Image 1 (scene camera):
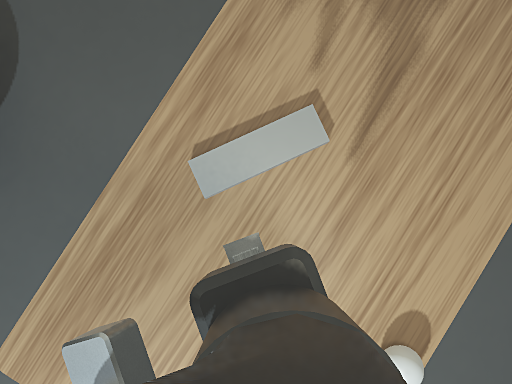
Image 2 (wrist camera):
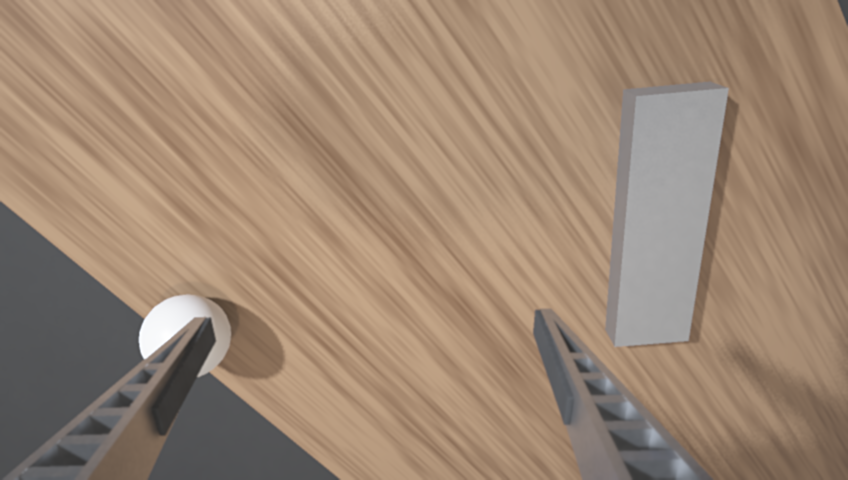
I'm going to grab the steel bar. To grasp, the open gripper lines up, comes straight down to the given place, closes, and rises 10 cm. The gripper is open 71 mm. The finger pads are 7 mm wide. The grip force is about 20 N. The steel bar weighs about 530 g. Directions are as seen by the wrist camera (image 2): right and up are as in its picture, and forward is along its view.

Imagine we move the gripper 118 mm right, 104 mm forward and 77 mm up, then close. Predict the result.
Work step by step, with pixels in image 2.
Open fingertips: (597, 102) and (767, 99)
Their height above the table: 9 mm
Way in: clear.
The fingers overlap it by 5 mm from their tips.
Width at the pads: 36 mm
Once gripped, the pads press on it head-on.
Weight: about 530 g
Center of mass: (658, 225), 58 mm horizontally from the middle of where it's gripped
That's more twist than the pads can resist.
Answer: It swings in the fingers, since they grip too far from its center of mass.

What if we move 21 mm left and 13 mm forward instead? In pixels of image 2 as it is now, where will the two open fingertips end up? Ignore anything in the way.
(151, 319) and (439, 313)
